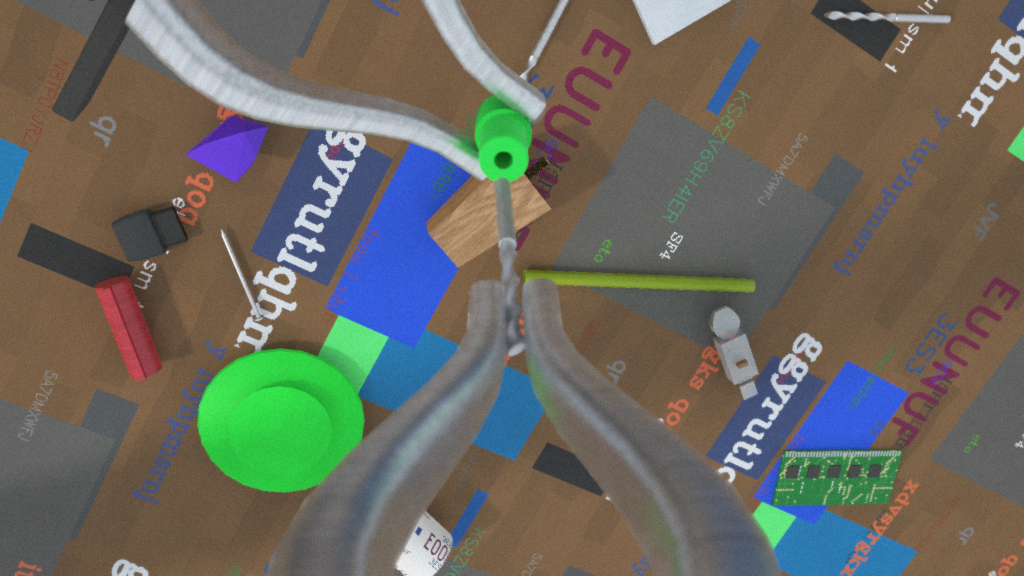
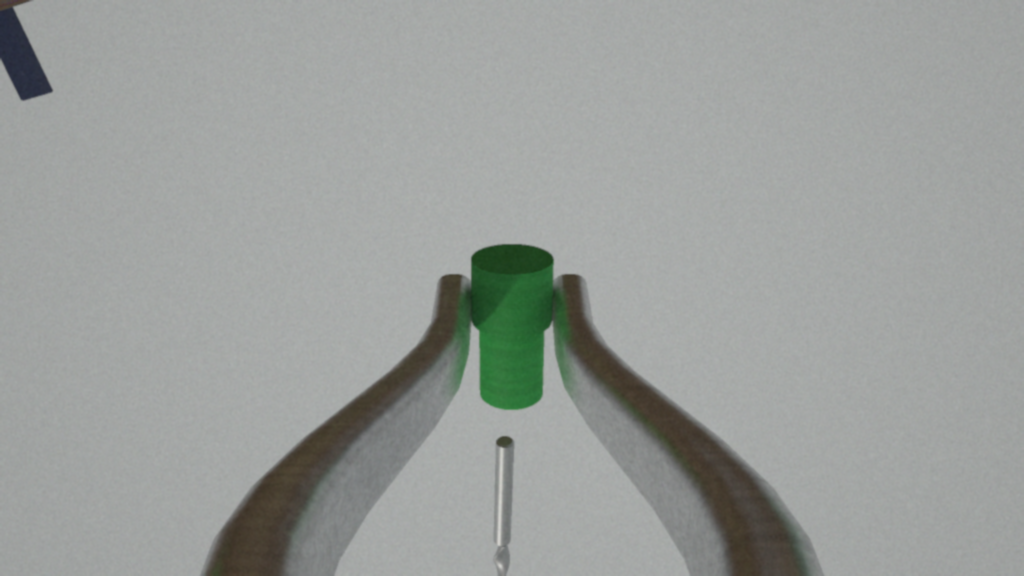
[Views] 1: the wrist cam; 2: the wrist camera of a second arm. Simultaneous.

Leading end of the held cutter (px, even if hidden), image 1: (502, 183)
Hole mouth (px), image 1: (503, 160)
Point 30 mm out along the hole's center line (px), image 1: (504, 208)
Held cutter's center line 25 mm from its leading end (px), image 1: (506, 233)
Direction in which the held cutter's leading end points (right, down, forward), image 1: [-0.05, -0.58, 0.81]
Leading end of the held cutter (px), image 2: (505, 440)
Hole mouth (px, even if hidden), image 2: (511, 393)
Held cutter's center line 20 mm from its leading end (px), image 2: (503, 507)
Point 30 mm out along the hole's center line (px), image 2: (510, 503)
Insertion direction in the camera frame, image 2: [0.01, -0.91, -0.41]
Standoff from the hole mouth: 12.5 mm
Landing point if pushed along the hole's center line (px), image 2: (505, 392)
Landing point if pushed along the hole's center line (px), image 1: (501, 164)
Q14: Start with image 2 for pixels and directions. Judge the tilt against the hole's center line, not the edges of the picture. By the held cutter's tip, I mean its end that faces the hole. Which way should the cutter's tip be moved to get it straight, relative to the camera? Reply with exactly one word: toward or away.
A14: away
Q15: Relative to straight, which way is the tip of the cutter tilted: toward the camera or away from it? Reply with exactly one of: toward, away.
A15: toward
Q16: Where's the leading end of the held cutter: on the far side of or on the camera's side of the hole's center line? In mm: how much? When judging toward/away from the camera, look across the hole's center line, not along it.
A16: 0.4 mm to the far side
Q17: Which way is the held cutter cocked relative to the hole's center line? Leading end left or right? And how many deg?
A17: 1° right
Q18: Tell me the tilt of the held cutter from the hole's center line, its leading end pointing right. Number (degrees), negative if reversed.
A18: 1
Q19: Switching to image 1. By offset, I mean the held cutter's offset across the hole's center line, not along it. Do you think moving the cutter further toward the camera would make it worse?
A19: No
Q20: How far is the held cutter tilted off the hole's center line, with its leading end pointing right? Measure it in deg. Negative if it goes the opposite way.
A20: -2
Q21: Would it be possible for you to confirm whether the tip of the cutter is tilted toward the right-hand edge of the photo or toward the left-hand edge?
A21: It is tilted toward the left-hand edge.
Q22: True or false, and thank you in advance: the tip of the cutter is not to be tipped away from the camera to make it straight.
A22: False
